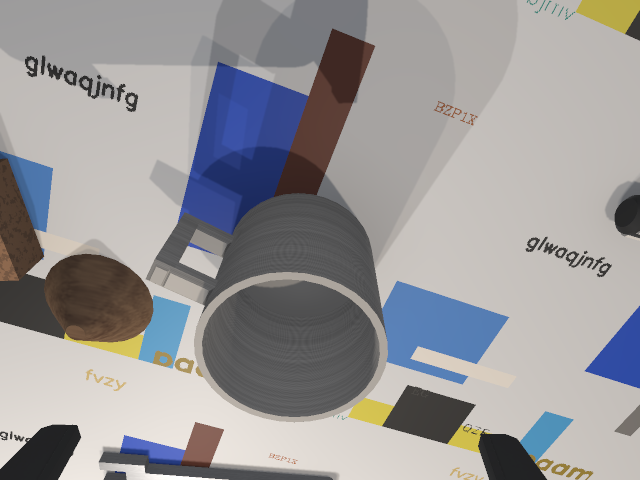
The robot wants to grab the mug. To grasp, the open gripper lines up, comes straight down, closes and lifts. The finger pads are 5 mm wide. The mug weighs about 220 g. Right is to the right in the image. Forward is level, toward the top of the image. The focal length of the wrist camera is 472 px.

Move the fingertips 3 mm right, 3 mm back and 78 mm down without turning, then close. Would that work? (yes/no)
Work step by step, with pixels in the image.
Open fingertips: (179, 274) and (430, 279)
Their height above the table: 80 mm
Way in: clear.
The fingers overlap it by 2 mm from their tips.
They only catch its edge, so the first finger pushes it aside.
Answer: no
